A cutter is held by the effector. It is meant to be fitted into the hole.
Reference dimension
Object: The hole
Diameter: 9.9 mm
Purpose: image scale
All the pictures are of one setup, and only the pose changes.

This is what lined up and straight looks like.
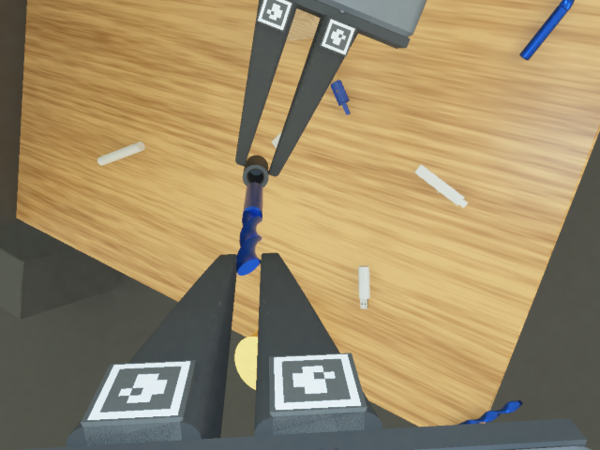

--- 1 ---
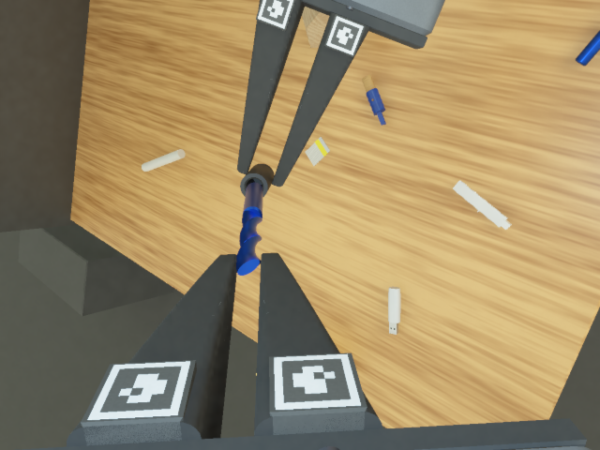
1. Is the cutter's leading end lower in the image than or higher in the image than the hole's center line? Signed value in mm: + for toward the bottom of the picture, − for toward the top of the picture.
+0.1

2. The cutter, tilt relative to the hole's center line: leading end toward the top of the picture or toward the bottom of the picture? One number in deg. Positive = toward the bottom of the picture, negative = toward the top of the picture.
-1.5

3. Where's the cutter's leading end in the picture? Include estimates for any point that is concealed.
[254, 190]

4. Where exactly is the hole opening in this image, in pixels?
[254, 187]

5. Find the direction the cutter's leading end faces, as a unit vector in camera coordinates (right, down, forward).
[-0.07, -0.34, 0.94]

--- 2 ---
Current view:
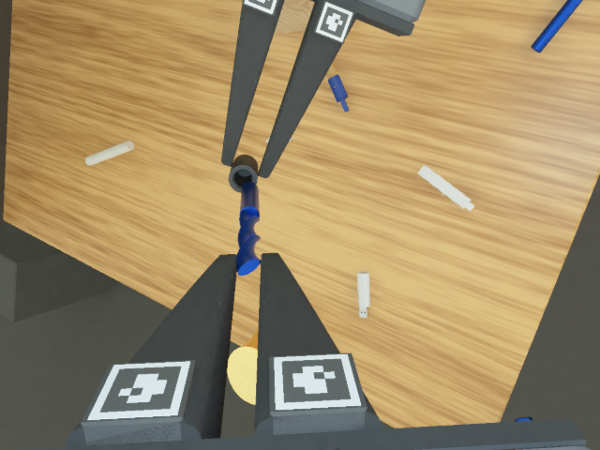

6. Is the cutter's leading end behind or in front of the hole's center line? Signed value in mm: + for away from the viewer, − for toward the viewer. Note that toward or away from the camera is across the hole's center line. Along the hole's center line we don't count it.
+5.1

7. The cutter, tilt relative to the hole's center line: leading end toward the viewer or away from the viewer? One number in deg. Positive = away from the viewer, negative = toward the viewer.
0.0

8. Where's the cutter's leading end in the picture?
[250, 189]

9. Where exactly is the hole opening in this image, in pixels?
[243, 179]

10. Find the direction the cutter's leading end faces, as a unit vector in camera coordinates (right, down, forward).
[-0.09, -0.34, 0.94]
